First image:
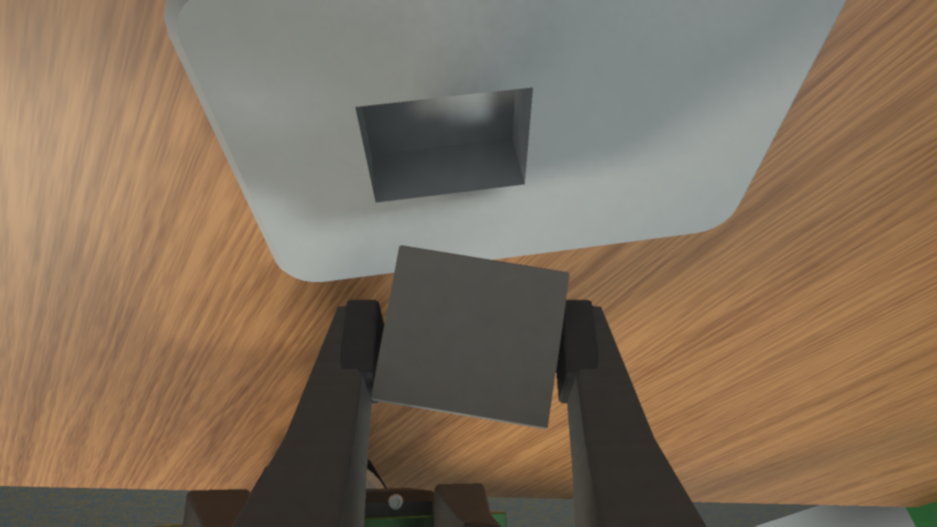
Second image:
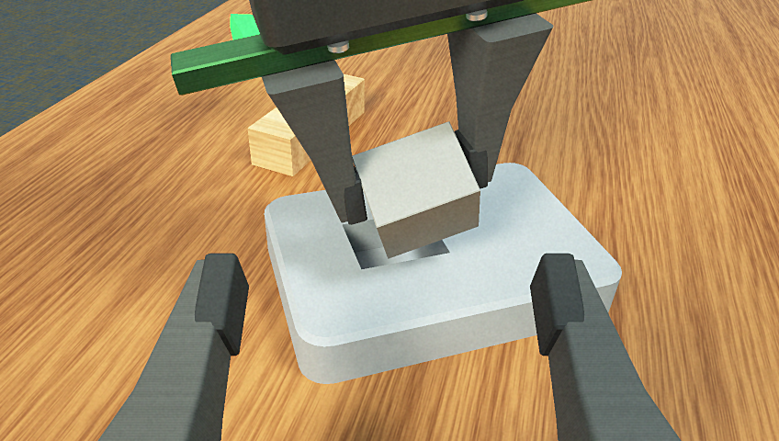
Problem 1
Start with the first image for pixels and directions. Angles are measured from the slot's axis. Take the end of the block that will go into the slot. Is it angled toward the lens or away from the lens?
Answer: Toward the lens
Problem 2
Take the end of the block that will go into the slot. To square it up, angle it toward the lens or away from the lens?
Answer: Away from the lens
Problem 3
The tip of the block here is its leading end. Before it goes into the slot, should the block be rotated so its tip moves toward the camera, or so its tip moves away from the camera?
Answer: It should be rotated so its tip moves away from the camera.
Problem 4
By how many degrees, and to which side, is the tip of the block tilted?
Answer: 19.9° to the right
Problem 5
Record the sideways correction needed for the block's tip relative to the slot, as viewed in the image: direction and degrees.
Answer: Left, 19.9°
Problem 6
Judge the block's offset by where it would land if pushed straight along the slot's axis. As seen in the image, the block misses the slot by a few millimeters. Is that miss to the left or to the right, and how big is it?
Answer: To the right, 2 mm
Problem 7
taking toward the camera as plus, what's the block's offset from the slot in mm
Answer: -13 mm
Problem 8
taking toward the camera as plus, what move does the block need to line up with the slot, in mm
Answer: +13 mm
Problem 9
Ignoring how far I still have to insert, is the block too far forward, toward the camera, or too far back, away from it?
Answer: It's too far back.
